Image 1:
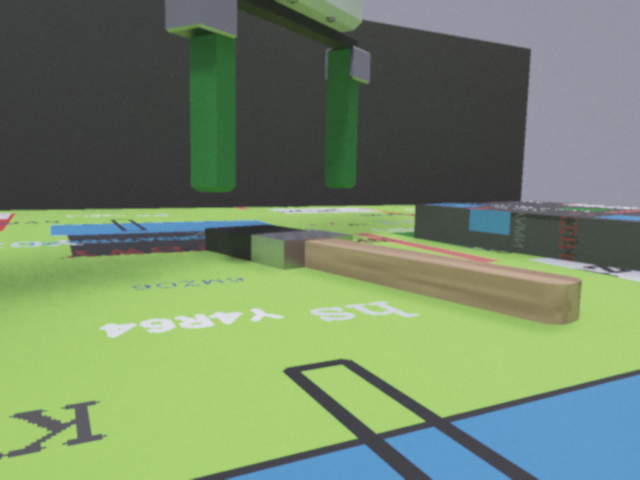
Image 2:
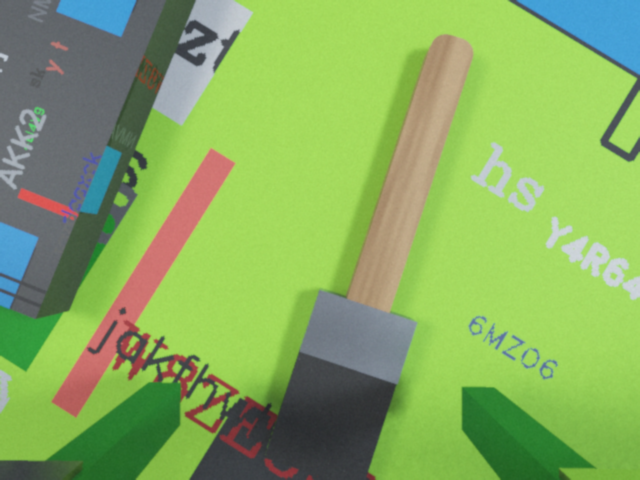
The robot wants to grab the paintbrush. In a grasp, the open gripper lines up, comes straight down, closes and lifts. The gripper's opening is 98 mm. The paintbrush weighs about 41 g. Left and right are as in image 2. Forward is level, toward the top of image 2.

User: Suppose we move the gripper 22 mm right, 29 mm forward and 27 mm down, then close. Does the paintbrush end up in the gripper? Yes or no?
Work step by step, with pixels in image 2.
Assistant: Open fingertips: (256, 308) and (491, 311)
Their height above the table: 6 mm
Way in: clear.
The fingers overlap it by 7 mm from their tips.
Width at the pads: 43 mm
Once gripped, the pads press on it about 10° from head-on.
Weight: about 41 g
Center of mass: (370, 292), 8 mm horizontally from the middle of where it's gripped
The pads can hold that.
Answer: Yes

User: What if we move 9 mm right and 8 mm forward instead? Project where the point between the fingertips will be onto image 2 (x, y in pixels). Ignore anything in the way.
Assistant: (345, 380)

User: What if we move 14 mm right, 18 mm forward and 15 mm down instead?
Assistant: (356, 343)

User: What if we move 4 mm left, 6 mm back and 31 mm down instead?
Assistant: (312, 393)

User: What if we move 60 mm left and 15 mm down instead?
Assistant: (166, 390)

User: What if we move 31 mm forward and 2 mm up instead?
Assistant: (320, 315)

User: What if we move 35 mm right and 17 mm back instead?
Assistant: (420, 452)
